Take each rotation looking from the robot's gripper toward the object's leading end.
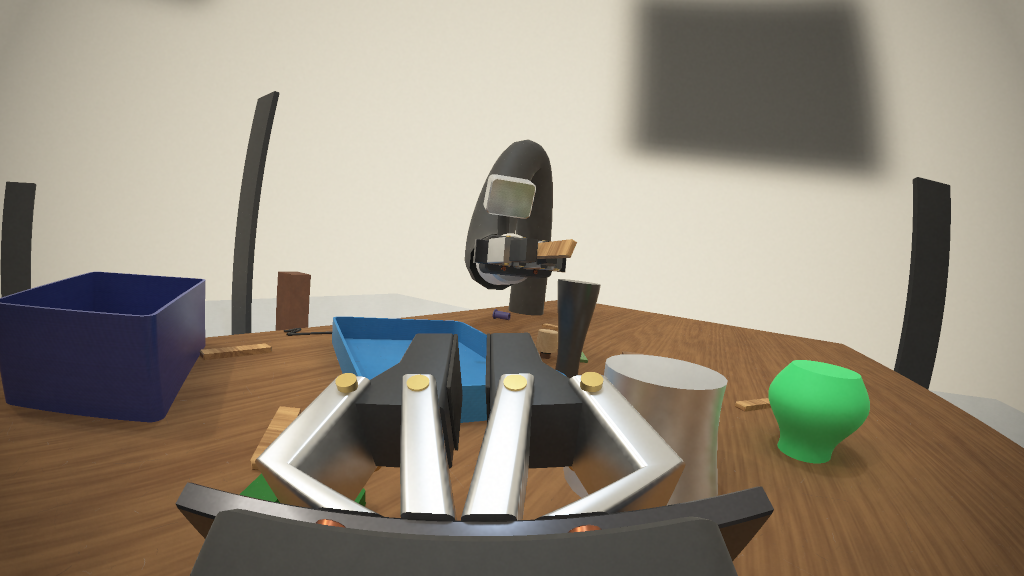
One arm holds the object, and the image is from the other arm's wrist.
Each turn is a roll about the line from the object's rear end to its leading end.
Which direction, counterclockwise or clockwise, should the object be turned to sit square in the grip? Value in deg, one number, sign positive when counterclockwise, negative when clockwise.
-20
